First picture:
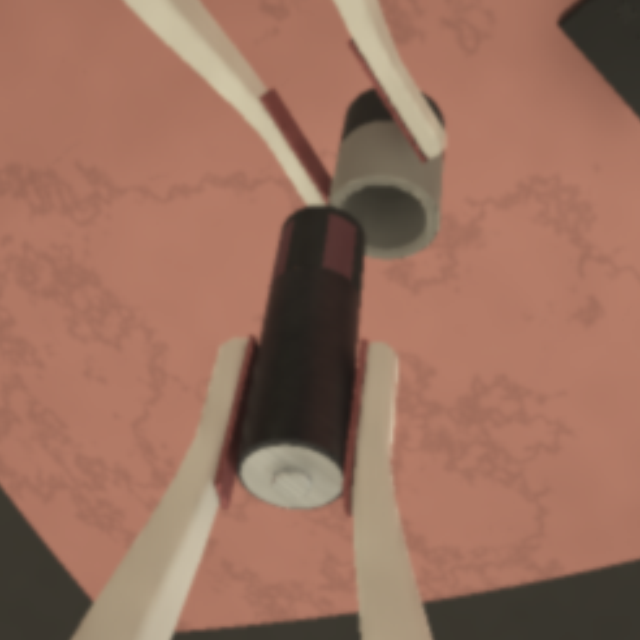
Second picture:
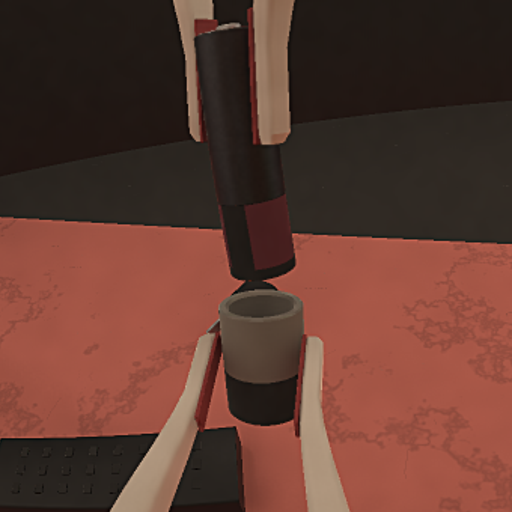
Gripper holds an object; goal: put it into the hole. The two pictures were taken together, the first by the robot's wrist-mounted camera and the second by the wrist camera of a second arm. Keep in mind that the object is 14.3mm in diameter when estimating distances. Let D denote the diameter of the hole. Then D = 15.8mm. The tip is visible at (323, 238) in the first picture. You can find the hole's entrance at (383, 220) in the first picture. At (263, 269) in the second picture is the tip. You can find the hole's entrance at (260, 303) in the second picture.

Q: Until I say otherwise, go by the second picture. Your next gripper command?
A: Swing the object's tail end 7° right and 3° farther from the camera, pivoting on its tip. Shift the object 1.0 mm left and 11.1 mm farther from the camera. Then push it straight in.
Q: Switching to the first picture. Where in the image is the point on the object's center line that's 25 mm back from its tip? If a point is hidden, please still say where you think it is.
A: (309, 342)
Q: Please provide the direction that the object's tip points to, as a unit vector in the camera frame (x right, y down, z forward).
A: [-0.03, -0.52, 0.85]
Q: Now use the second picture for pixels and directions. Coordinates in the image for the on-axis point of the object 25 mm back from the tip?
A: (245, 154)
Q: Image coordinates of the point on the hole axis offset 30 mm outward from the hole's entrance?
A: (256, 179)
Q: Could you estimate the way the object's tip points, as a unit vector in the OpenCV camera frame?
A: [0.10, 0.95, 0.29]
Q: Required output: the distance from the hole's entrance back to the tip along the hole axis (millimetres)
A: 12.2
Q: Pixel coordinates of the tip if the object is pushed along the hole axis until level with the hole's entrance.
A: (266, 321)
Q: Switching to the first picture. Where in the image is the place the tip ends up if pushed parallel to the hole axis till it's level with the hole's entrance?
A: (332, 190)
